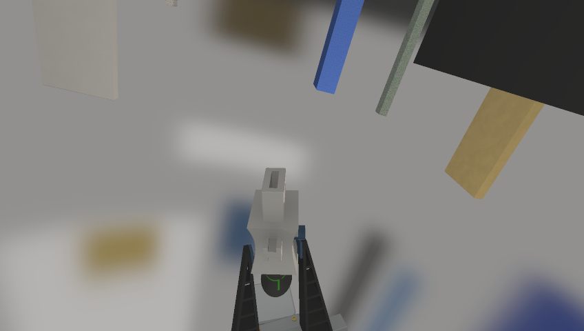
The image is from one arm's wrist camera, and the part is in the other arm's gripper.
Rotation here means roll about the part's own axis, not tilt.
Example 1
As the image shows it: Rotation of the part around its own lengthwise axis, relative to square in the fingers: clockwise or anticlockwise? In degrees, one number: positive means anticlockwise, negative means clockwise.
-18.8
